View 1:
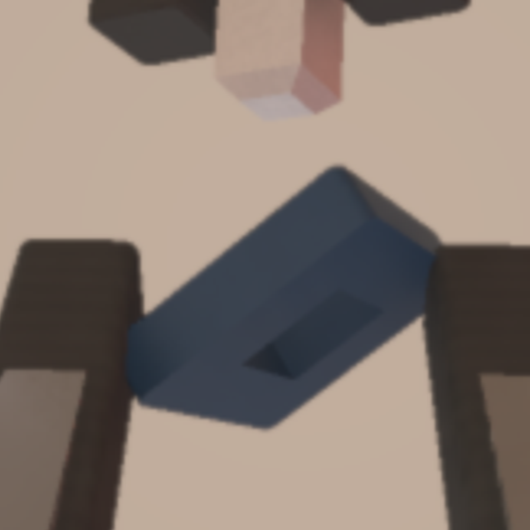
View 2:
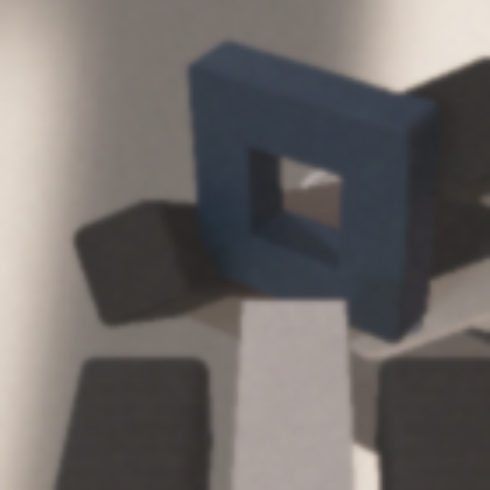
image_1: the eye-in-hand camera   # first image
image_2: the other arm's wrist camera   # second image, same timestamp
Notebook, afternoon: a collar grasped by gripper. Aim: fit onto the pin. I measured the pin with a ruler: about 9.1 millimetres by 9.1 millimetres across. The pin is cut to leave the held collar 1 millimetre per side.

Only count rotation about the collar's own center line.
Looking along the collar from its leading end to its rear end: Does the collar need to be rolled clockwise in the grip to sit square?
no
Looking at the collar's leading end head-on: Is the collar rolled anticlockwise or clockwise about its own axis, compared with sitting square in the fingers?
clockwise
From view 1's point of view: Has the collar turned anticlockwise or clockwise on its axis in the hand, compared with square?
anticlockwise
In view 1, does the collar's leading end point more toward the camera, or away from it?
away
